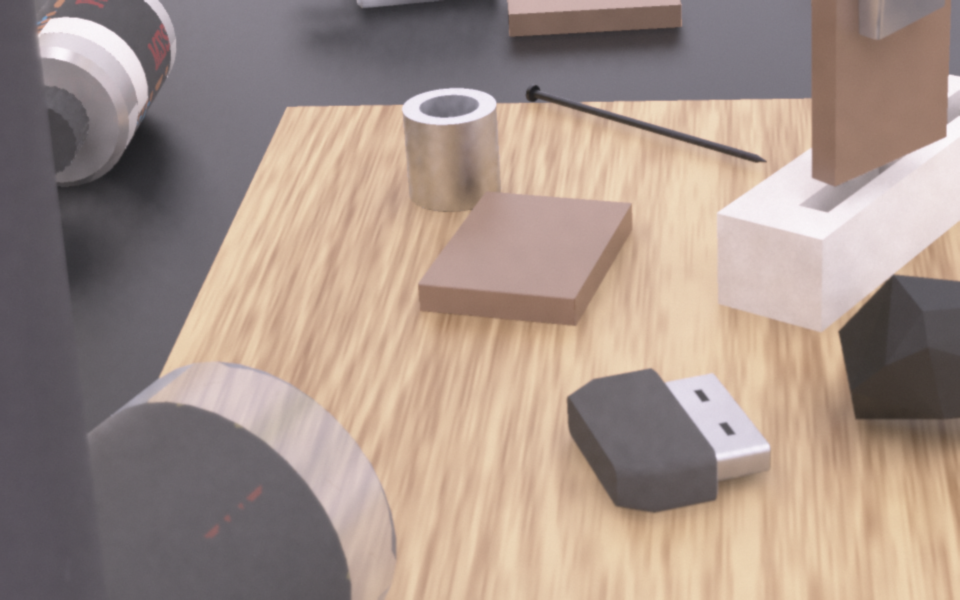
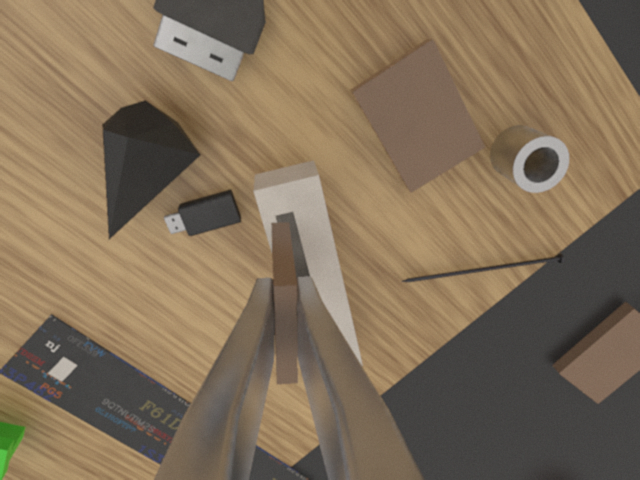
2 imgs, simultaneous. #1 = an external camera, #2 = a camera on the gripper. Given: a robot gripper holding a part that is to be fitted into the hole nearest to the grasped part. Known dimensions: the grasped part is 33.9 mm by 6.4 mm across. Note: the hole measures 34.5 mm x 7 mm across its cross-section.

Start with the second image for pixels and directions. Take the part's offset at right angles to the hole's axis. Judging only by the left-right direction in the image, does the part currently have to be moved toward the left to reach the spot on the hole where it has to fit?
No
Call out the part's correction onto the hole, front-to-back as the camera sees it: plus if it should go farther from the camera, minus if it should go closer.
-1 mm
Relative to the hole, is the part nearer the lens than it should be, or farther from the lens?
Farther
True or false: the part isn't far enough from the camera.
False
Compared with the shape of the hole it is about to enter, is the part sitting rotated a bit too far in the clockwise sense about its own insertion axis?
Yes
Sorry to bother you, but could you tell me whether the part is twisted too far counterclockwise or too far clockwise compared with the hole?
Clockwise
